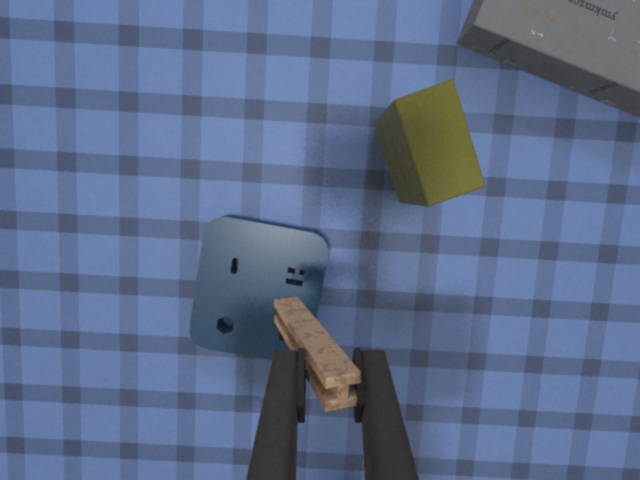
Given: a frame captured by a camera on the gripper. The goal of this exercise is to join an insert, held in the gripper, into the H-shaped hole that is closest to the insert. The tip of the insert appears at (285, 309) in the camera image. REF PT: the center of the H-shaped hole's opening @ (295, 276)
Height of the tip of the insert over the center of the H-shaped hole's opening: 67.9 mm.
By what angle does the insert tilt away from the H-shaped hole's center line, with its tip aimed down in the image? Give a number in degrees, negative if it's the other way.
-3.9

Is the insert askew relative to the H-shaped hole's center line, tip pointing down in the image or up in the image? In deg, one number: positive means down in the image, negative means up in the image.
-3.9

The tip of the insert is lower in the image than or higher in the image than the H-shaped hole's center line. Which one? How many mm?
Higher, 1.5 mm

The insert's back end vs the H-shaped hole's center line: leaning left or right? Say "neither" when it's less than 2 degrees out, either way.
Right

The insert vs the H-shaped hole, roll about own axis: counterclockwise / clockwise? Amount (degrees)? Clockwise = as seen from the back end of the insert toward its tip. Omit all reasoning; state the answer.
Counterclockwise, 10.4 degrees

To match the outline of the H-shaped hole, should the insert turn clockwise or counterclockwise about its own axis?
Clockwise

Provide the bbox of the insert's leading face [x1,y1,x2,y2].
[275, 298, 295, 319]

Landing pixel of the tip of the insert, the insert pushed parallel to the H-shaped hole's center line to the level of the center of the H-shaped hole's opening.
(295, 274)

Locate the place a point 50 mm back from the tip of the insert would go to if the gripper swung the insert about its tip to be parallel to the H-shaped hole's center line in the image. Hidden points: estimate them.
(271, 361)
